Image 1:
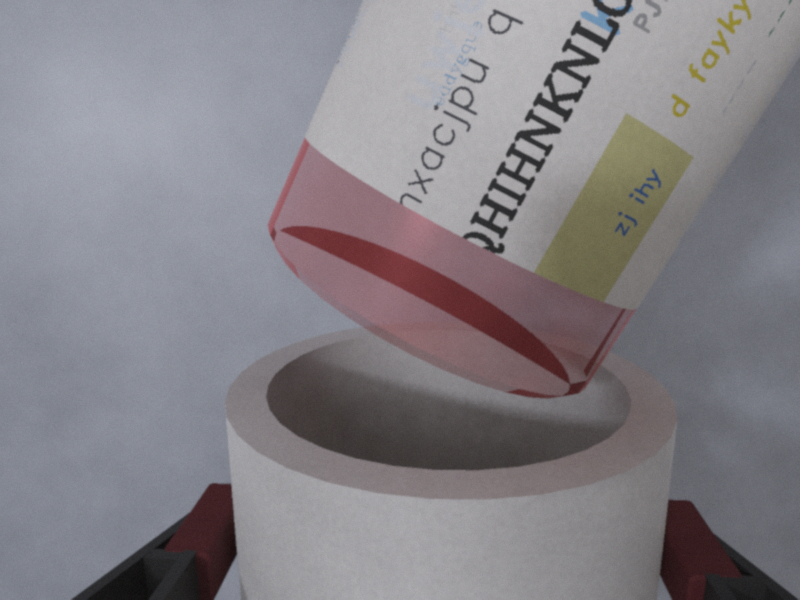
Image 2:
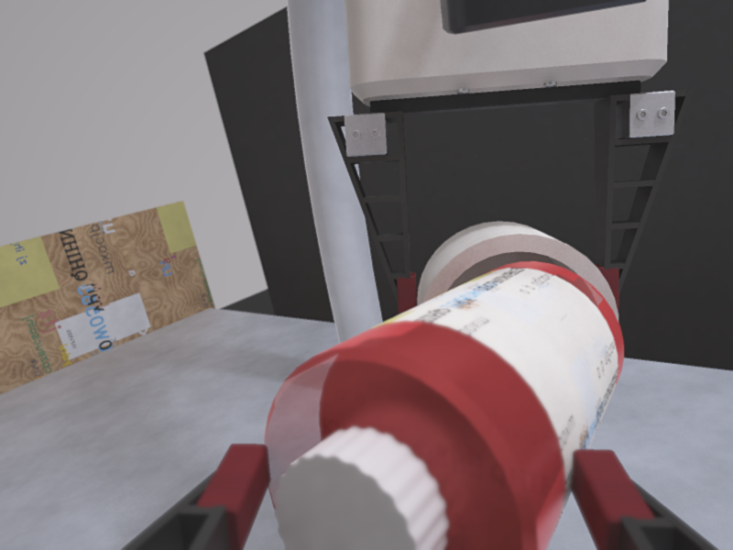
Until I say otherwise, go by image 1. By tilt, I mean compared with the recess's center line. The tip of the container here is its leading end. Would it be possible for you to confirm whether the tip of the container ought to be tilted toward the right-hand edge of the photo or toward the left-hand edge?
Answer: It ought to be tilted toward the right-hand edge.

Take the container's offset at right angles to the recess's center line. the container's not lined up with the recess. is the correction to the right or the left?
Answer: to the right

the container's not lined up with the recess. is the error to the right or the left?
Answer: to the left

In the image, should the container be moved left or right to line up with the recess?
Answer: Right

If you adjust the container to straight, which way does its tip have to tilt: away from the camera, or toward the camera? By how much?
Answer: Toward the camera, 2 degrees

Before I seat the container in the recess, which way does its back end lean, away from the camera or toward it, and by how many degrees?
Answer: Toward the camera, by 2 degrees.

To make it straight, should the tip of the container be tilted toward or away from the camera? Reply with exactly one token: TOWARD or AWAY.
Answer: TOWARD
